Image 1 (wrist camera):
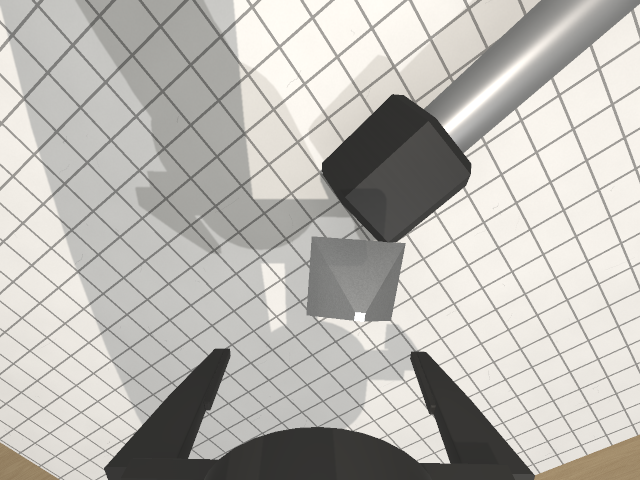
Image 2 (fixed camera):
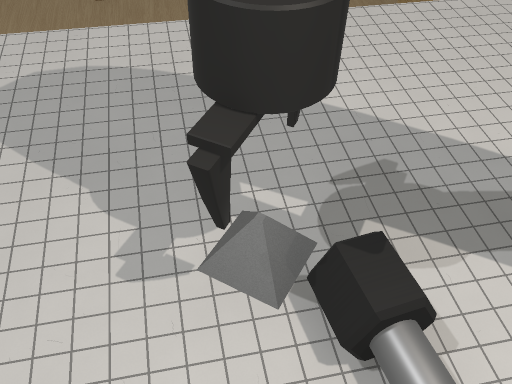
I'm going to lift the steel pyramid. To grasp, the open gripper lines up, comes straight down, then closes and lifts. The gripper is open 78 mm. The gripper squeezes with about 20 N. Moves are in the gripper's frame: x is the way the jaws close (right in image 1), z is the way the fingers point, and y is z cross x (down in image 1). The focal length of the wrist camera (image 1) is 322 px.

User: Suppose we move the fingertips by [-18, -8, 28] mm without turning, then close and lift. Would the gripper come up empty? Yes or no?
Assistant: Yes

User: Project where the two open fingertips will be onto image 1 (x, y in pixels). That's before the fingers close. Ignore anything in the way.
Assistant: [207, 300] and [362, 302]

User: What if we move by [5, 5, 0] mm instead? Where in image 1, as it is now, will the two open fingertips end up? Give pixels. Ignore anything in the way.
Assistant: [242, 361] and [420, 363]

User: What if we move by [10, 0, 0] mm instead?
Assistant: [252, 352] and [432, 354]

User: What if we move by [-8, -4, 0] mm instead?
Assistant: [210, 344] and [391, 347]
